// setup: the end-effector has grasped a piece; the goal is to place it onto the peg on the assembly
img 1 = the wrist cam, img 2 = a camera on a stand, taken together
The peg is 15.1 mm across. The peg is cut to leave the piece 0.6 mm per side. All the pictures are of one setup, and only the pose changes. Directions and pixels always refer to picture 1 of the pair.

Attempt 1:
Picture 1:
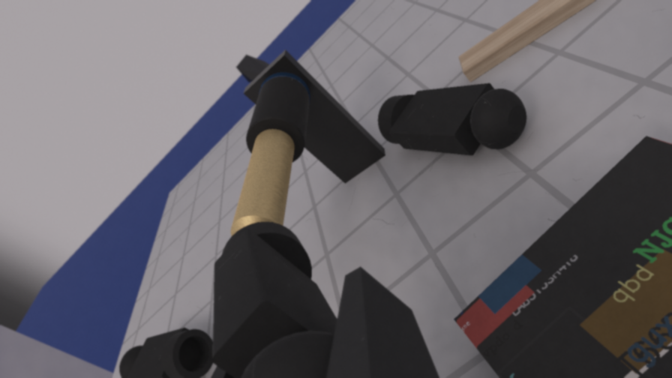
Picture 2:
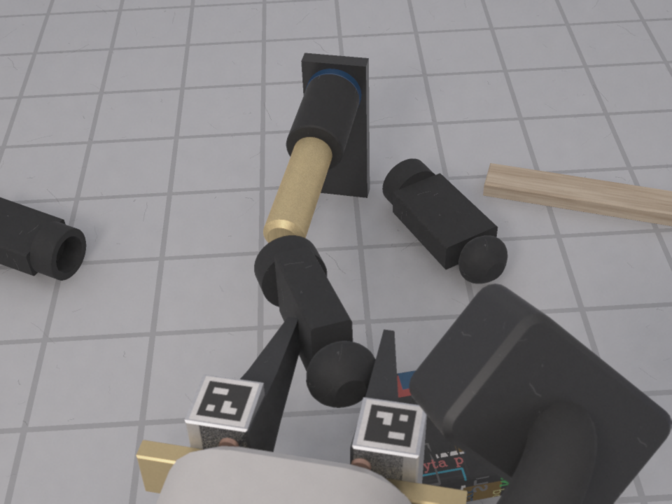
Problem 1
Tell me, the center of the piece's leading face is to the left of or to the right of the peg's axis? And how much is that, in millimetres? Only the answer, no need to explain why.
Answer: Right, 3 mm

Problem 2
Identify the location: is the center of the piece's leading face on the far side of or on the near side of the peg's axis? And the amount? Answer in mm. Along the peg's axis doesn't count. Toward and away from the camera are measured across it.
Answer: Near side, 2 mm

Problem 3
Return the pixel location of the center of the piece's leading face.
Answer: (263, 261)

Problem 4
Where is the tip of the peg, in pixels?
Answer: (255, 239)

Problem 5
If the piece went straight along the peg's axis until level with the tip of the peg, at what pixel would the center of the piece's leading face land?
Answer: (267, 237)

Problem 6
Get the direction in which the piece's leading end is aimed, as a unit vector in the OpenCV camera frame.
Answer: [-0.26, -0.19, 0.95]

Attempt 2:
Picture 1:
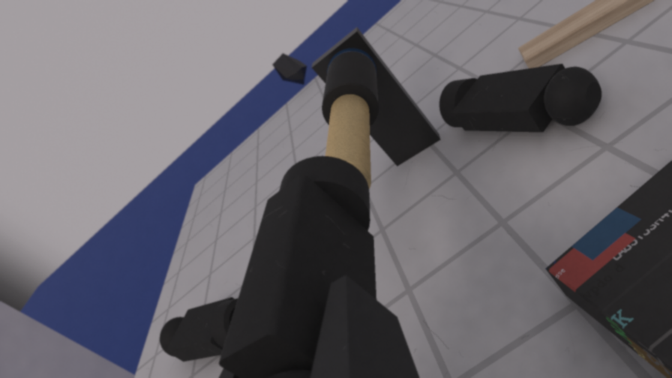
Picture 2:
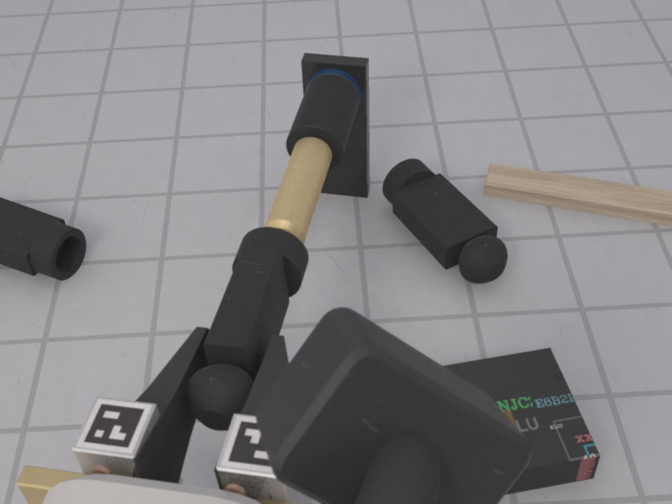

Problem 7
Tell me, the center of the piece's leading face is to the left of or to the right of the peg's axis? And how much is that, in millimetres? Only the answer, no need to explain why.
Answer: Left, 6 mm

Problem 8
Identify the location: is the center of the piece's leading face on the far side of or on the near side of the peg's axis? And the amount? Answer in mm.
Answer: Near side, 10 mm

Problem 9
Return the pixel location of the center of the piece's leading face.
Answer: (324, 193)

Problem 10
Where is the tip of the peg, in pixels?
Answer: (346, 185)

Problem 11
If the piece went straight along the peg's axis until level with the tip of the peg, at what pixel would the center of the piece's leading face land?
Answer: (329, 156)

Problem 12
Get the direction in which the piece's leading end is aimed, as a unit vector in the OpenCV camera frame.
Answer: [0.05, -0.59, 0.81]

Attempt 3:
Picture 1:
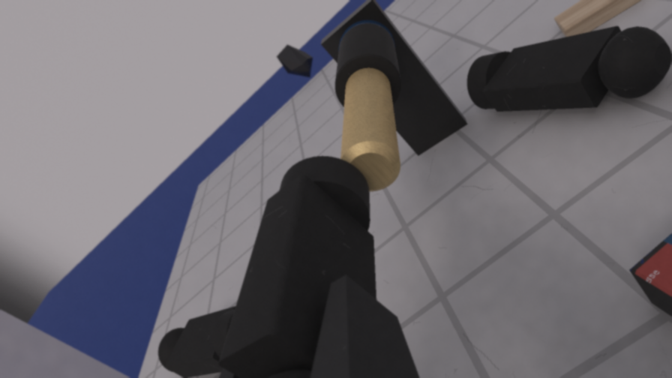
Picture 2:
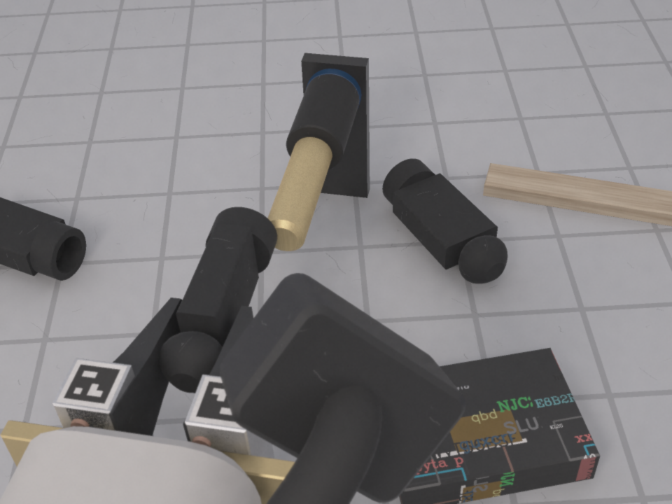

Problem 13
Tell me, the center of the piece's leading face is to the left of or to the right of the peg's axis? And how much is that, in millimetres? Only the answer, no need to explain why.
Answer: Left, 11 mm

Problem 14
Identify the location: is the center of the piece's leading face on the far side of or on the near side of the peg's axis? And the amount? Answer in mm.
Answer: Far side, 7 mm

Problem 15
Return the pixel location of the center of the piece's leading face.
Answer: (324, 193)

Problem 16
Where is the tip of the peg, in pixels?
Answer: (370, 171)

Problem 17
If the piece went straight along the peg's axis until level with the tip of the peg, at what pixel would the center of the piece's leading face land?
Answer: (324, 192)

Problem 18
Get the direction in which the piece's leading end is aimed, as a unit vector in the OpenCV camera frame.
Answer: [0.05, -0.59, 0.81]
